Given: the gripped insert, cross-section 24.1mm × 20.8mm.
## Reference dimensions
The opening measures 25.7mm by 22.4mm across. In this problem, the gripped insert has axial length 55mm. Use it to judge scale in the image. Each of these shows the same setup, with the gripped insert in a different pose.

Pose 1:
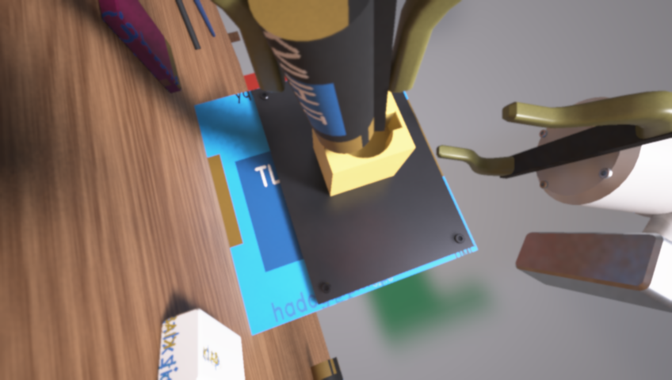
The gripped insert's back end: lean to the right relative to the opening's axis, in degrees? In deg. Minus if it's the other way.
-9

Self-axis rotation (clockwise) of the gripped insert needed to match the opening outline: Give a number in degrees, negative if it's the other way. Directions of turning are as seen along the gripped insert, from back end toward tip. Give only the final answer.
-19

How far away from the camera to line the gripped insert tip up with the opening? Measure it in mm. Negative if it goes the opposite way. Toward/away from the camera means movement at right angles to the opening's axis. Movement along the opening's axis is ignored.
3.5
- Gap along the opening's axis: 6.3 mm

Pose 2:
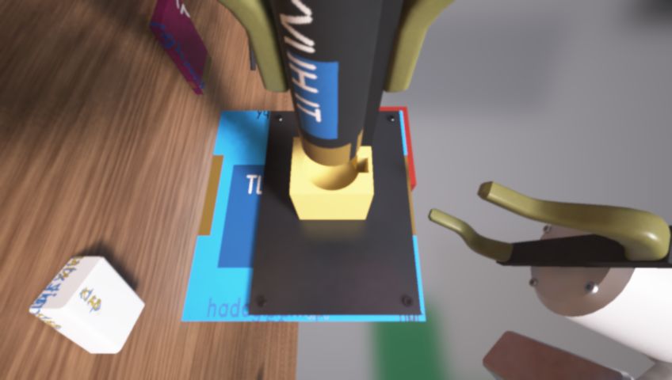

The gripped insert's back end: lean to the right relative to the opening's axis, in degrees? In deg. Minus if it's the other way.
0

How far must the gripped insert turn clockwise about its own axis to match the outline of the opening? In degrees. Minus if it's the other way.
0

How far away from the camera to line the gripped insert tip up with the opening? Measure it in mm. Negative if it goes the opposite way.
0.0
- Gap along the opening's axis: 18.1 mm

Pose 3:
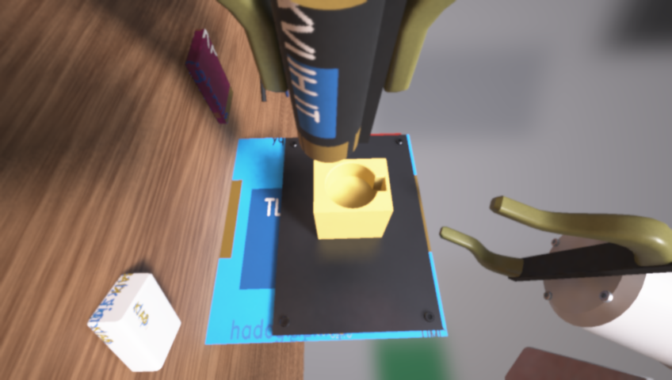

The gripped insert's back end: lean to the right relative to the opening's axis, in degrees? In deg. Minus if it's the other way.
2

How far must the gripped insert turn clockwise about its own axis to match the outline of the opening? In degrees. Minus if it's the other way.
-2

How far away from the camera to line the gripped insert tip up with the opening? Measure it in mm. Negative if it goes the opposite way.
-3.1
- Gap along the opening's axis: 28.4 mm

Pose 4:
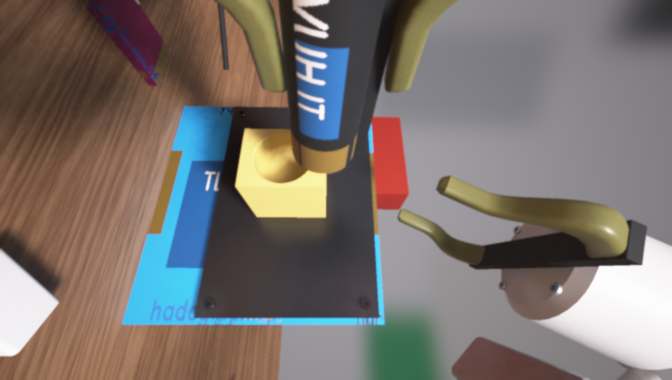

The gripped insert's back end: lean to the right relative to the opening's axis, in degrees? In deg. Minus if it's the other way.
4

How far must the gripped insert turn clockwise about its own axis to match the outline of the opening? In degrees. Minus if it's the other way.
9

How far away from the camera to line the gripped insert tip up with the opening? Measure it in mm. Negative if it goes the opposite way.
7.1
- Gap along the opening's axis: 12.3 mm
